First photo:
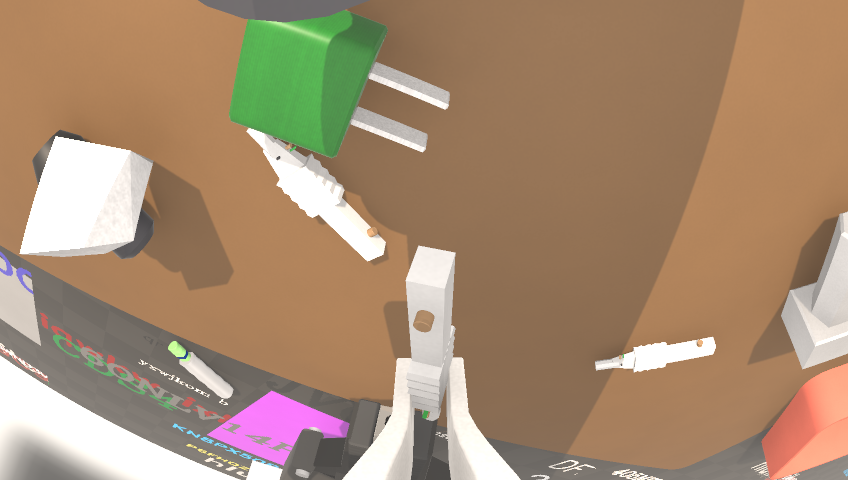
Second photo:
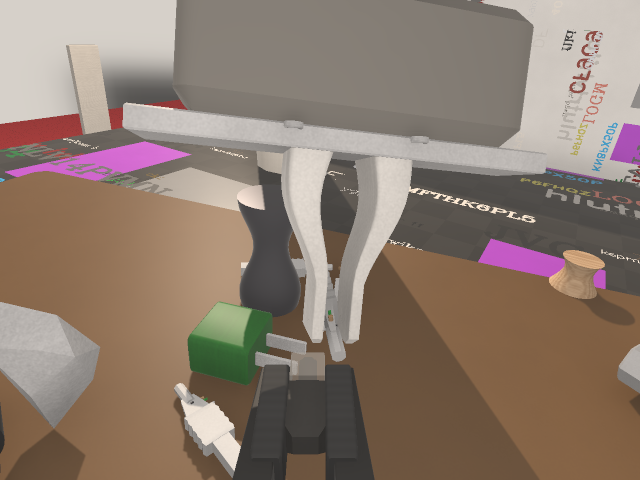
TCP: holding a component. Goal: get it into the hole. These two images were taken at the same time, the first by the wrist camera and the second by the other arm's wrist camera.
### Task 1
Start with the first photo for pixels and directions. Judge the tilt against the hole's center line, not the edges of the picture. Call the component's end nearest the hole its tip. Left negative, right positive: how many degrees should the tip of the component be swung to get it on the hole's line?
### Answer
-8°
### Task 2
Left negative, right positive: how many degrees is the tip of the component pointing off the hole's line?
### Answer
8°
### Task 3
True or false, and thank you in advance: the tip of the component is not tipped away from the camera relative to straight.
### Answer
False
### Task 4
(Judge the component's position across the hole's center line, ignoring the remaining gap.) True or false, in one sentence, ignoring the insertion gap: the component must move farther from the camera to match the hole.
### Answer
False, it must not move farther from the camera.
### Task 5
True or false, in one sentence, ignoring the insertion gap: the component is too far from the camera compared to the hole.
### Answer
True, it is too far from the camera.
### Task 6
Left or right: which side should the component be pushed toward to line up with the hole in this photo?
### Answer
left
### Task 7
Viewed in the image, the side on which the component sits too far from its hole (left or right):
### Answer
Right
